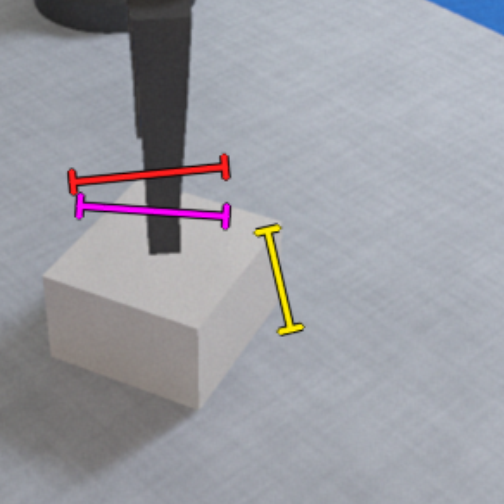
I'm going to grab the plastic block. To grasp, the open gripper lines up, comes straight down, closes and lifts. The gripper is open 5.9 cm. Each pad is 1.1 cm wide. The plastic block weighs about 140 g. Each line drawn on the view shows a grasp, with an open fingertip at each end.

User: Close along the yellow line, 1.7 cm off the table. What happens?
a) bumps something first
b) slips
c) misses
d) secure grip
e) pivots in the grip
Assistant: b
